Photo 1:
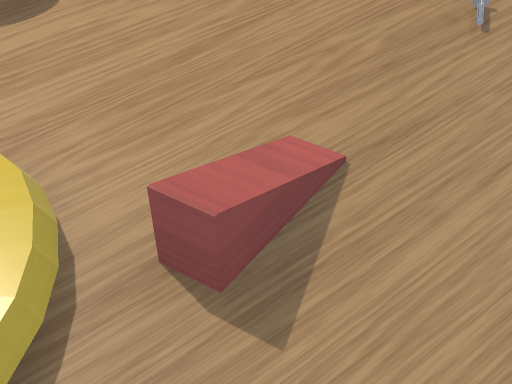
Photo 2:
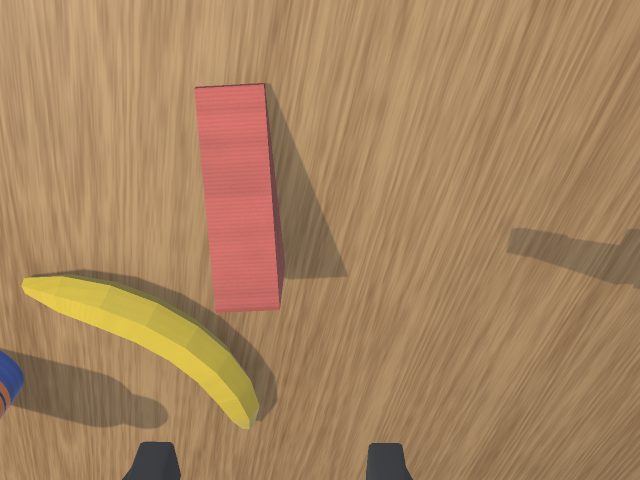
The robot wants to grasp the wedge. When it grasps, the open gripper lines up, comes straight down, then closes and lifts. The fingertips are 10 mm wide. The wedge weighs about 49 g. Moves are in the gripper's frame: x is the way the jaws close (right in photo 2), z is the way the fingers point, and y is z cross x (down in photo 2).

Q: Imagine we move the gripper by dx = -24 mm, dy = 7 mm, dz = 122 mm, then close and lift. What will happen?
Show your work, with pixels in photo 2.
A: Open fingertips: [198, 222] and [291, 222]
Their height above the table: 16 mm
Way in: clear.
The fingers overlap it by 11 mm from their tips.
Width at the pads: 29 mm
Once gripped, the pads press on it head-on.
Weight: about 49 g
Center of mass: [245, 222], 2 mm horizontally from the middle of where it's gripped
The pads can hold that.
Answer: It's held firmly, and lifts cleanly.

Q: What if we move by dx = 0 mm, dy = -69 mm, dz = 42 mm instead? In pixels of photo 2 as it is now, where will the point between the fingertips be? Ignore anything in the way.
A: [275, 98]
